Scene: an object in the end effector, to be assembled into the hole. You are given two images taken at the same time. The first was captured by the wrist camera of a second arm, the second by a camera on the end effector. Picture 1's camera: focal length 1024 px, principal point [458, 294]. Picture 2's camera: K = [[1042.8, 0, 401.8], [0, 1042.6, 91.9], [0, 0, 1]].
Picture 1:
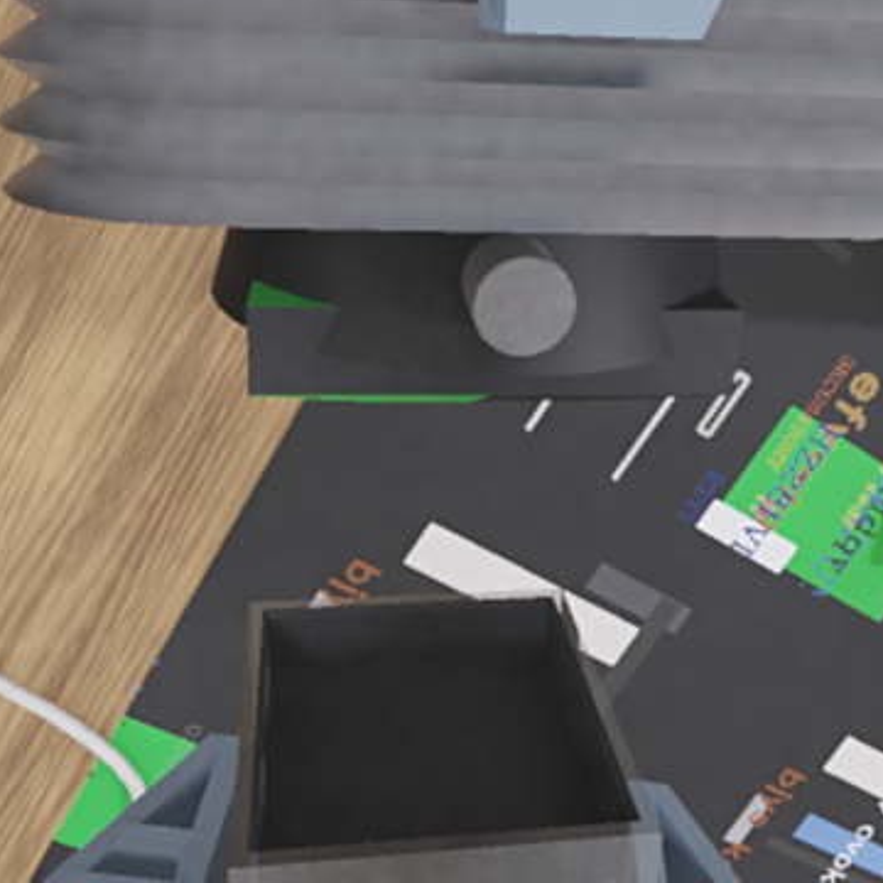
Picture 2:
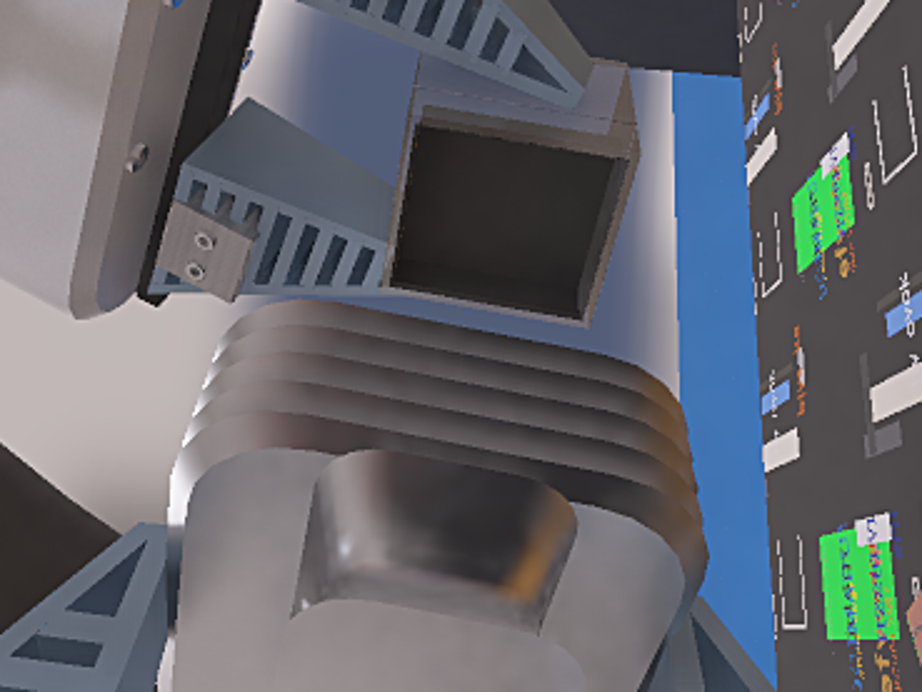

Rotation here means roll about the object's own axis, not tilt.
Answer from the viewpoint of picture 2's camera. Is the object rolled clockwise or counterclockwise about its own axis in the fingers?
clockwise
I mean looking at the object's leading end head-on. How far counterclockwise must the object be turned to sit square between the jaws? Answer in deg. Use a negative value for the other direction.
-6
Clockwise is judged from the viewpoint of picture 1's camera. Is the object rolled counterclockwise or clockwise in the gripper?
clockwise
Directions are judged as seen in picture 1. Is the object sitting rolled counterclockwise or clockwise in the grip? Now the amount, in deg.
clockwise, 6°
